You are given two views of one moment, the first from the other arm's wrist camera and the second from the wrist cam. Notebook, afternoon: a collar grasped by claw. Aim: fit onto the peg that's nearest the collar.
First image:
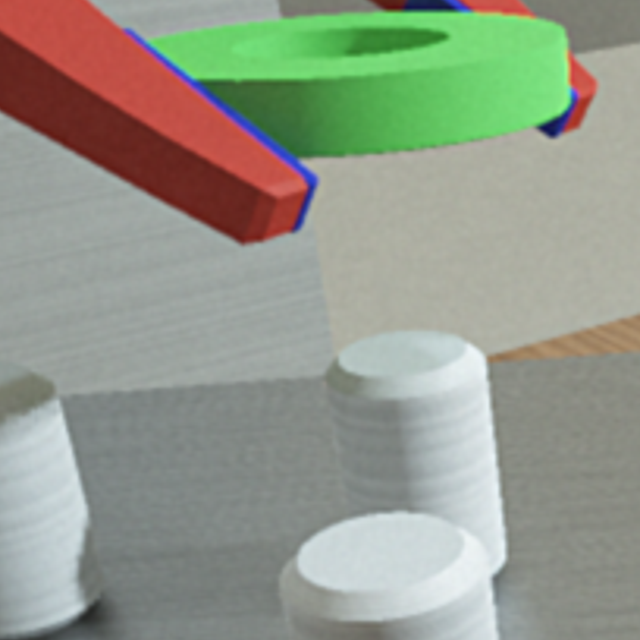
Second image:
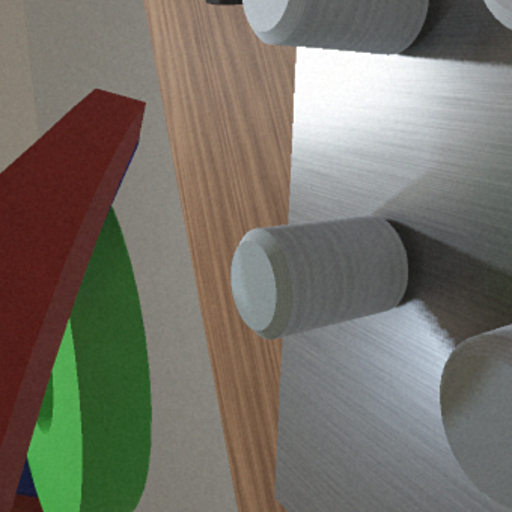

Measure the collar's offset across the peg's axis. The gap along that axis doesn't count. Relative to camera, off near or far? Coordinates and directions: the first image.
Far
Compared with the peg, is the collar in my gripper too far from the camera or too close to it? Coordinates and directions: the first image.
It's too far from the camera.
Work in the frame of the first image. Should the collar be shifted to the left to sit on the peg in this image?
No
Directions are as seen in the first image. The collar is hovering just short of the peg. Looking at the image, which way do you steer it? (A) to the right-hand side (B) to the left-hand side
A
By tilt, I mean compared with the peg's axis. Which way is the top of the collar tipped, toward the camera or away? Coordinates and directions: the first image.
away
